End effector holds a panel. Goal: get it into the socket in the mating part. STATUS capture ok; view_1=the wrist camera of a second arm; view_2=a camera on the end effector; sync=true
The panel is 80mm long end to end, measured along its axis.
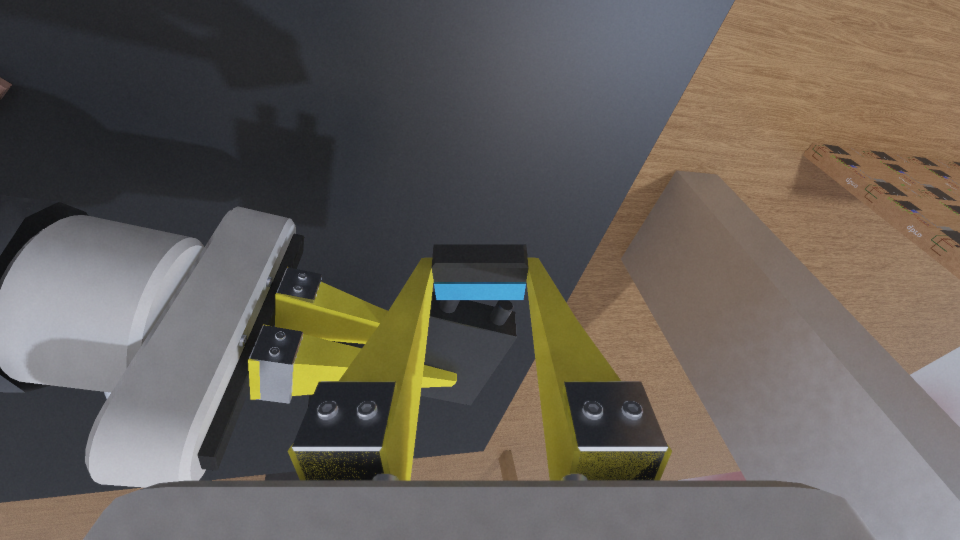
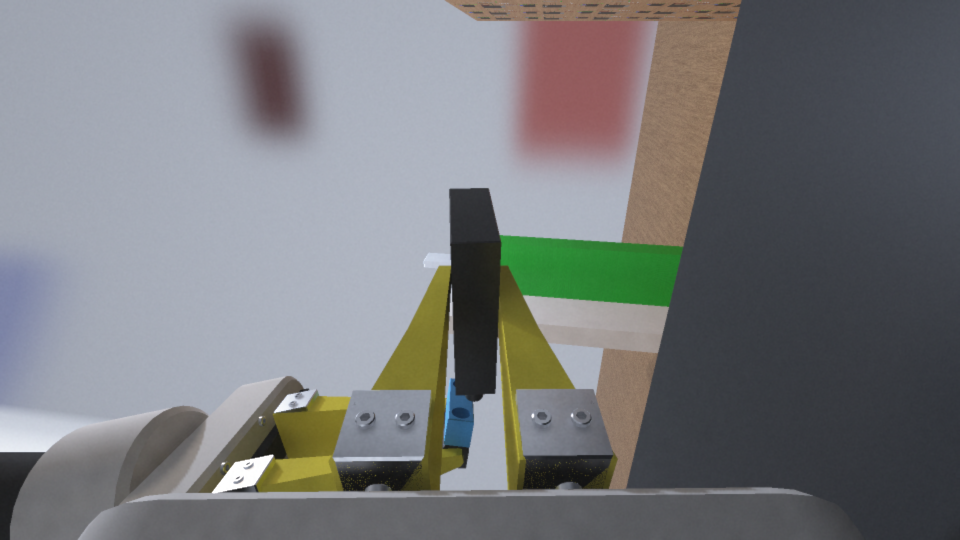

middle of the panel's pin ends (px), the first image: (480, 298)
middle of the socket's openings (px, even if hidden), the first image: (480, 289)
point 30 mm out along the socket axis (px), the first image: (480, 323)
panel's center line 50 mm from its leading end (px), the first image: (449, 358)
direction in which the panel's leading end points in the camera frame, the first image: [0.33, -0.67, -0.66]
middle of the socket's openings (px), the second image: (461, 397)
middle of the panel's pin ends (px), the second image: (472, 374)
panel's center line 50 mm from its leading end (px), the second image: (472, 282)
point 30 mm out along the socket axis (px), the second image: (471, 336)
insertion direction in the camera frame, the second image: [-0.16, 0.96, 0.22]
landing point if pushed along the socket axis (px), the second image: (468, 398)
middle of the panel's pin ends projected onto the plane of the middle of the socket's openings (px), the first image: (480, 282)
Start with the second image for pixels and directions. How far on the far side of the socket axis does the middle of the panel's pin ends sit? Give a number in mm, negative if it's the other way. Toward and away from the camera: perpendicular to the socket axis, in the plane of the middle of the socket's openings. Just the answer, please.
0.6
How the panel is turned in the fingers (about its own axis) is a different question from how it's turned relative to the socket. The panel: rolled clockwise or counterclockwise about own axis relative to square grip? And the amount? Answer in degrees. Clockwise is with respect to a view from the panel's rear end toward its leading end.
counterclockwise, 3 deg
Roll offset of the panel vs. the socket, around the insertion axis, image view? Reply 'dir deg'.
ccw 3
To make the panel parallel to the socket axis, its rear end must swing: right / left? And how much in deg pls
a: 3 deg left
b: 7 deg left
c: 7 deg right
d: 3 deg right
c
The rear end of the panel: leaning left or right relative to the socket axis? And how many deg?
left, 7 deg
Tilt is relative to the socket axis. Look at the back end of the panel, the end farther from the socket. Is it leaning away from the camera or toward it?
Toward it
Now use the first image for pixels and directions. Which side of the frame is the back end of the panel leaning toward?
Left
